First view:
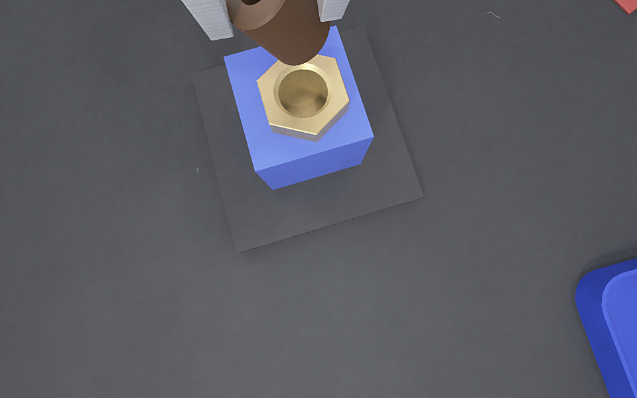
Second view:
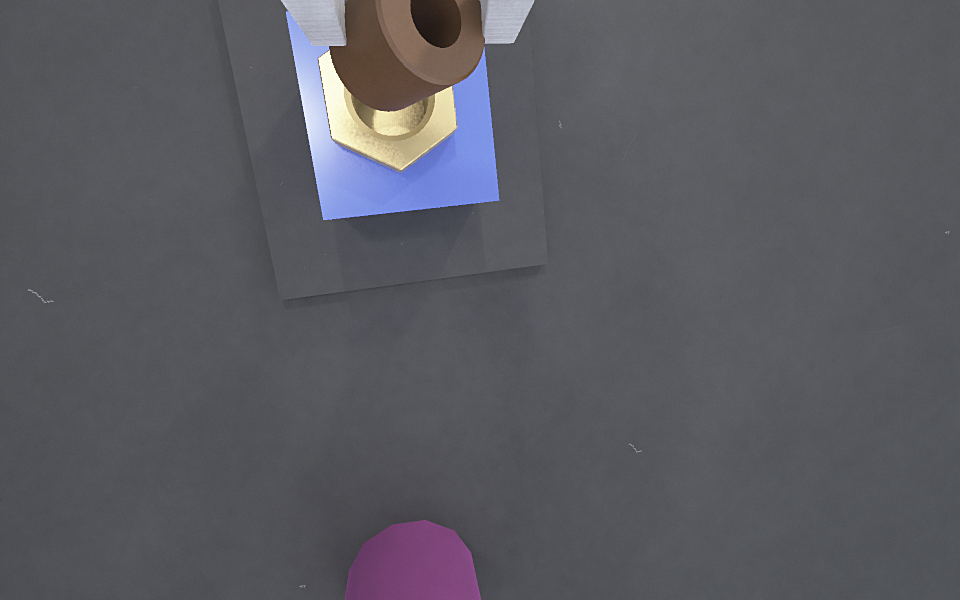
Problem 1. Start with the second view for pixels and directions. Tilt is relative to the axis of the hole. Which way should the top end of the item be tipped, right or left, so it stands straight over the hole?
It should be tipped left.
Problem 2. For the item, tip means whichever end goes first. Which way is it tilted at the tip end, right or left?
left
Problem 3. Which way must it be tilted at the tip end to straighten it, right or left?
right
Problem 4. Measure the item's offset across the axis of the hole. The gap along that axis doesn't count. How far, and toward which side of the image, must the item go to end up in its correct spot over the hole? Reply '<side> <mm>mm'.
right 2mm
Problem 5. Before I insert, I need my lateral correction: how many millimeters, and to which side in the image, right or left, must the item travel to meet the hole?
2 mm, right
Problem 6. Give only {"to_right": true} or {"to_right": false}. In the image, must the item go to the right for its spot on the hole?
{"to_right": true}
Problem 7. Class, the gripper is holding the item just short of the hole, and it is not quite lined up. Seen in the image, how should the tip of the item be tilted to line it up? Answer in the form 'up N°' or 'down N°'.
up 1.9°
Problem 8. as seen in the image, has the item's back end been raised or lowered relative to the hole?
it's been raised.
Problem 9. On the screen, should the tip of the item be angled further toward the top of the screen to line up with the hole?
Yes
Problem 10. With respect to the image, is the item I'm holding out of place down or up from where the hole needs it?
down
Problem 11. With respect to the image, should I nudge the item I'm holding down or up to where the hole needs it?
up
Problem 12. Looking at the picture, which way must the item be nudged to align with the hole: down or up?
Up
